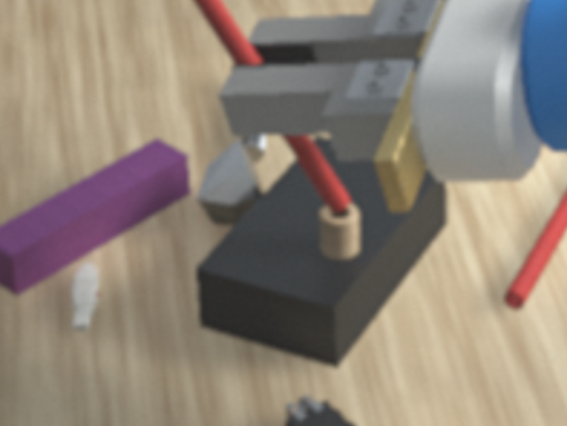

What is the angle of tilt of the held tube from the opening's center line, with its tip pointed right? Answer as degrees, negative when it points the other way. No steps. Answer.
23
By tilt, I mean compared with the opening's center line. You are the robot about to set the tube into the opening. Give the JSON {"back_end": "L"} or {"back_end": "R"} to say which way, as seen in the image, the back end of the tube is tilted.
{"back_end": "L"}
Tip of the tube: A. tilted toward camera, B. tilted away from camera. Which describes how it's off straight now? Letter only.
B
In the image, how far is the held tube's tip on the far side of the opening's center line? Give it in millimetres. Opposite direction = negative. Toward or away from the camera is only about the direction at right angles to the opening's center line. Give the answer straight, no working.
2
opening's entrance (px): (338,212)
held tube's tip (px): (339,204)
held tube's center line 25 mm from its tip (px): (304,149)
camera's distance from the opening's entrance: 66.2 cm
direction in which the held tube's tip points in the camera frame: [0.42, 0.76, 0.50]
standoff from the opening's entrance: 2 mm
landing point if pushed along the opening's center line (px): (339,208)
